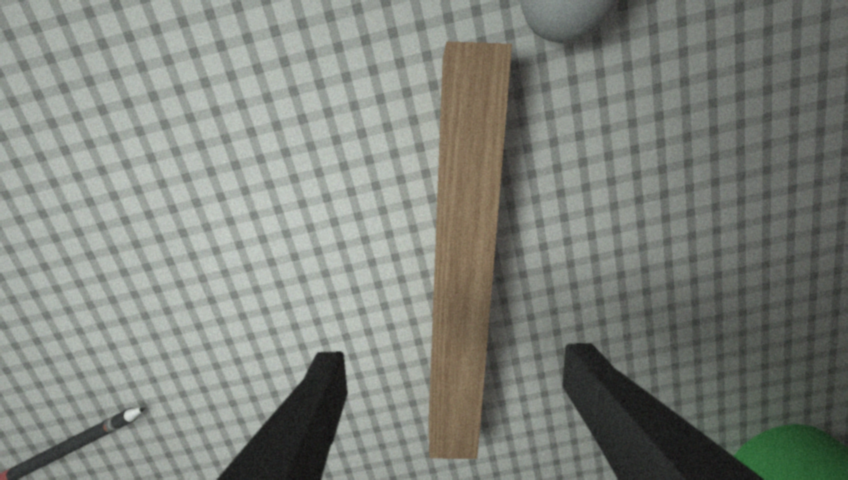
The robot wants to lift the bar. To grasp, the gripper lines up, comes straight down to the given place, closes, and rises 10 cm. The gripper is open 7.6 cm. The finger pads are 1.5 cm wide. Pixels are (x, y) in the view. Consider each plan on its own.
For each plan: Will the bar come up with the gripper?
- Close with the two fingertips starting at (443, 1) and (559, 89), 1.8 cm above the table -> No
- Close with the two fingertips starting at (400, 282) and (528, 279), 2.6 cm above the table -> Yes
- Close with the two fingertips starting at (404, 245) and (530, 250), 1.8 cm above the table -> Yes
